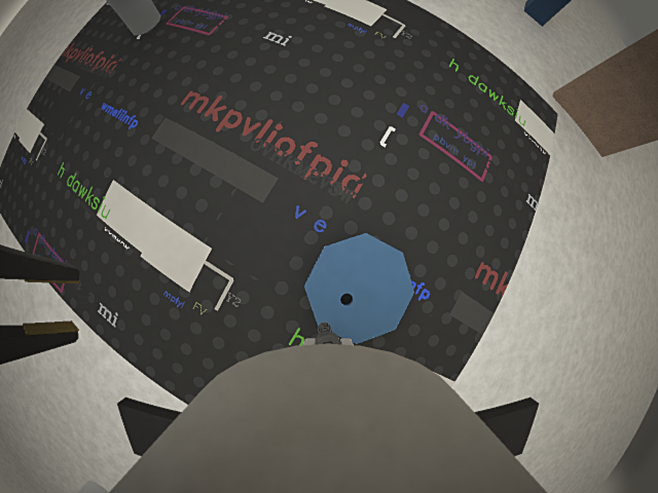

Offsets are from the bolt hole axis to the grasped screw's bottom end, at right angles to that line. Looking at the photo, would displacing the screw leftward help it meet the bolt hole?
No
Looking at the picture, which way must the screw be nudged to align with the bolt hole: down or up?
Up
